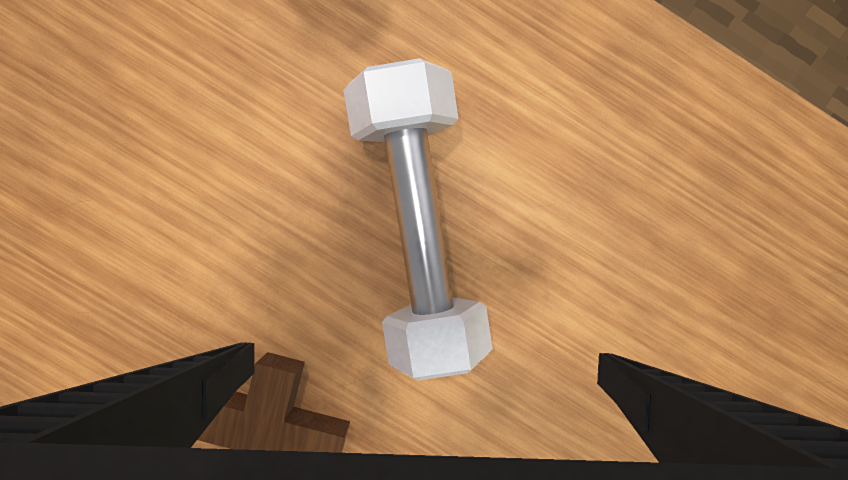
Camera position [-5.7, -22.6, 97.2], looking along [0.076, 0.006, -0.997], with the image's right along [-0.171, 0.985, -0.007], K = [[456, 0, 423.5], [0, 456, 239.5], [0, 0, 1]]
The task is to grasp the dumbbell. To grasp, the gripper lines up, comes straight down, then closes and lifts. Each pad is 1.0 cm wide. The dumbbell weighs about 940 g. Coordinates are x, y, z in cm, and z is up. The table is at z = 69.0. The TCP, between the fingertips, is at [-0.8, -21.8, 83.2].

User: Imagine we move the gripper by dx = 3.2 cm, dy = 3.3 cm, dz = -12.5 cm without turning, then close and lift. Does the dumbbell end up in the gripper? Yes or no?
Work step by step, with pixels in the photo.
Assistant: Open fingertips: [381, 349] and [563, 354]
Their height above the table: 1.7 cm
Way in: clear.
The fingers overlap it by 3.6 cm from their tips.
They meet a corner or a slope.
That's too steep for friction to hold.
Answer: No
